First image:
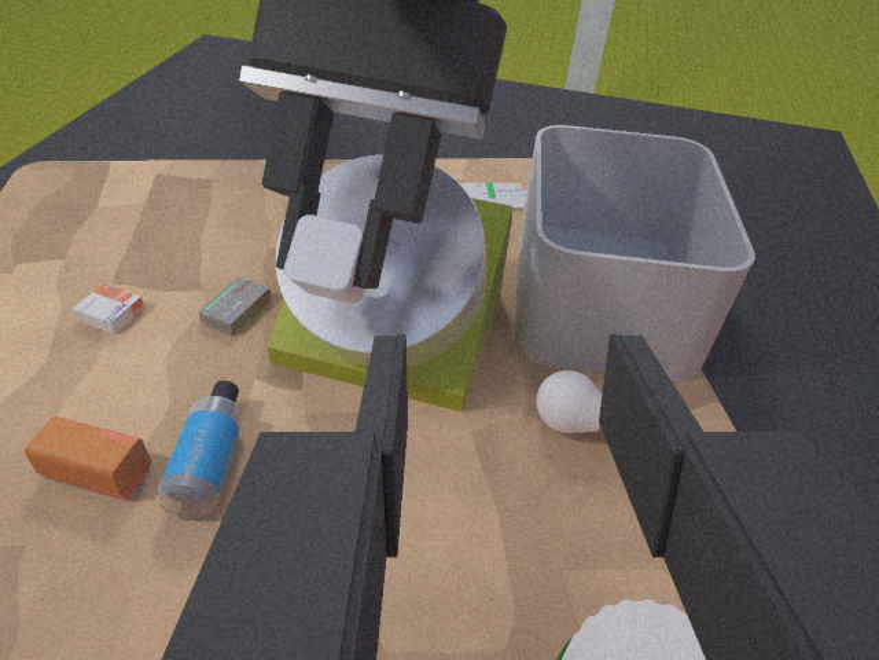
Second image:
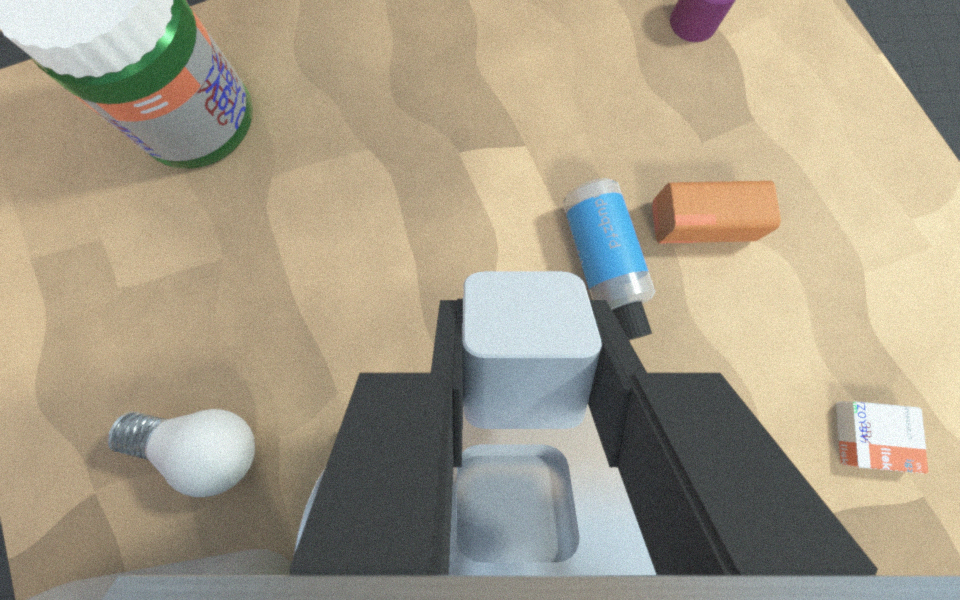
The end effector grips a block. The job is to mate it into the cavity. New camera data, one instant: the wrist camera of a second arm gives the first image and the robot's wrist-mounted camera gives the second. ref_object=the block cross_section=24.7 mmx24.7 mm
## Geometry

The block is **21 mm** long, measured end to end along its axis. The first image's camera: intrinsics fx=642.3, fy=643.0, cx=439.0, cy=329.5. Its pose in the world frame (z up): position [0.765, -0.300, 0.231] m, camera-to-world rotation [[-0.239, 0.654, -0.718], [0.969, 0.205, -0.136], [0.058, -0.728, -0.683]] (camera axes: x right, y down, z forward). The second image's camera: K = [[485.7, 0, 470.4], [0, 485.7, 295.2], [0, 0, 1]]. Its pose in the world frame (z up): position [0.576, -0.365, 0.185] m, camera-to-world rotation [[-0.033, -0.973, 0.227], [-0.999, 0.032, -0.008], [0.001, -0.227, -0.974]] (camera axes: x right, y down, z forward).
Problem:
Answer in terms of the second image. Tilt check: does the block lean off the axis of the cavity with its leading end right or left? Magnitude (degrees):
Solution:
1 degree right
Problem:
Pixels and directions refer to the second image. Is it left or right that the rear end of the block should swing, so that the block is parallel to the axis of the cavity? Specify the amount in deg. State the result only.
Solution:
1 degree right
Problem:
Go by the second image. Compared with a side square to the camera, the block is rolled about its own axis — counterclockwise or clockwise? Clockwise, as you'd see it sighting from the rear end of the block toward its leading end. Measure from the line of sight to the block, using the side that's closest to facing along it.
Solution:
counterclockwise
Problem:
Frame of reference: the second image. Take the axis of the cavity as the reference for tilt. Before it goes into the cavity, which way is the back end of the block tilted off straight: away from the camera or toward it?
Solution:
The back end is tilted 5° away from the camera.
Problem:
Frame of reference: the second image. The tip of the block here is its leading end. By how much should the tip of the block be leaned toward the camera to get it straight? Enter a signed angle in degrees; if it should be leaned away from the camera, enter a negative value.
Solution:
-5°
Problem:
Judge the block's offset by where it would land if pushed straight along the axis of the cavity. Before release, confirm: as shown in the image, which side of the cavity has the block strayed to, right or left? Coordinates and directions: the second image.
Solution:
Left
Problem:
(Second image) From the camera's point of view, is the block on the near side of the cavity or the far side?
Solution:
The far side.
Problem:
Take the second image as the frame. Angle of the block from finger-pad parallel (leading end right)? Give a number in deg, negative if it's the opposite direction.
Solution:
0
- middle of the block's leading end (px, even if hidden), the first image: (338, 268)
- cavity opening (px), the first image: (364, 263)
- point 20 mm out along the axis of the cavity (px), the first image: (354, 244)
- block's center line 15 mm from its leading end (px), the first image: (327, 256)
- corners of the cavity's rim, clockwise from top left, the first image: (344, 227), (404, 240), (386, 300), (324, 286)
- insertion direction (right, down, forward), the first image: [0.10, 0.27, 0.96]
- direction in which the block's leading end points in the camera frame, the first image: [0.12, 0.18, 0.98]
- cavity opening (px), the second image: (515, 498)
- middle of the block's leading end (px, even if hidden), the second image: (520, 382)
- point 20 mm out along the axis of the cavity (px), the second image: (521, 458)
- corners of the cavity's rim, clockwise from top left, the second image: (457, 444), (565, 444), (583, 562), (455, 562)
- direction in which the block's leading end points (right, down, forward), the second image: [0.00, 0.77, 0.63]
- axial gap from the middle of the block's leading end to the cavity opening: 28.0 mm
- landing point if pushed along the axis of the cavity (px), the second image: (512, 446)
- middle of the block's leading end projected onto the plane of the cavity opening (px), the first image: (355, 292)
